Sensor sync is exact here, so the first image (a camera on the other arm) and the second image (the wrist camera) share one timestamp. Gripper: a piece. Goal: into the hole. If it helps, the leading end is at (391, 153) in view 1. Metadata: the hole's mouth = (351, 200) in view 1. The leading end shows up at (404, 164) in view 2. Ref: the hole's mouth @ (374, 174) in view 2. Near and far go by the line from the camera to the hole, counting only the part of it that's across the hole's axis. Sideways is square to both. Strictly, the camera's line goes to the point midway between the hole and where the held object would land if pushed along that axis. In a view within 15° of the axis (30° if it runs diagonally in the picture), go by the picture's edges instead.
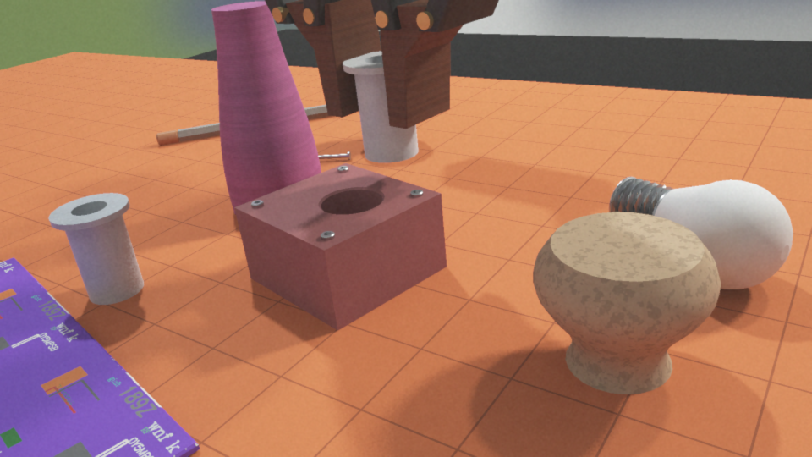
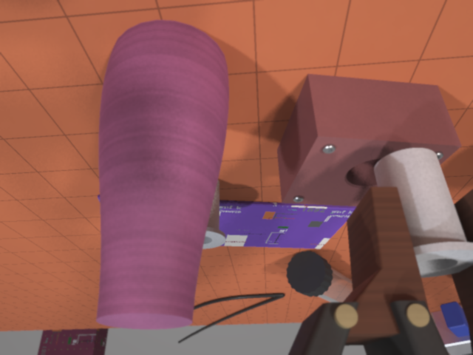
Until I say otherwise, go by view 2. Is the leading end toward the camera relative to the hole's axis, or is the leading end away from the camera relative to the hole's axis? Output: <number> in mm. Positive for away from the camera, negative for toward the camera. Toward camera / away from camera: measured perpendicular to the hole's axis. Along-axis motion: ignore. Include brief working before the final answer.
View 2: leading end at (404, 164), hole at (374, 174)
View 1: leading end at (391, 153), hole at (351, 200)
Let g be the gap along the axis, d the offset away from view 2's camera, and s the offset to the right in view 2
s ≈ 9.8 mm
In view 2 it looks -1.0 mm out along the axis: 0.88 g + 0.47 d - 0.02 s = -1.0
In view 1 it looks 13.7 mm out along the axis: 0.92 g - 0.37 d - 0.14 s = 13.7
Solving: g = 9.0 mm, d = -18.5 mm
Answer: -18.5

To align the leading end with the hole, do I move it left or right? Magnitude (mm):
9.8 mm left

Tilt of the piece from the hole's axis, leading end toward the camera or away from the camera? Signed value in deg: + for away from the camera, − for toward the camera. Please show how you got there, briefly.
If it were straight, the piece would be seen about 61° from end-on
It's seen about 61° from end-on
Its tail end leans 61 - 61 = 0°
Answer: 0
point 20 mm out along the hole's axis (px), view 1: (343, 140)
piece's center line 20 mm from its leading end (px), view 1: (385, 94)
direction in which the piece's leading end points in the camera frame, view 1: [0.09, 0.89, 0.44]
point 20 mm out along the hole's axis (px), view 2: (386, 225)
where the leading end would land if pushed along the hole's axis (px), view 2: (397, 140)
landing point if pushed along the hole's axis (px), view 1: (394, 177)

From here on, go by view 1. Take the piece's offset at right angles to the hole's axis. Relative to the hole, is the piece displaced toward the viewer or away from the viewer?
Away from the viewer
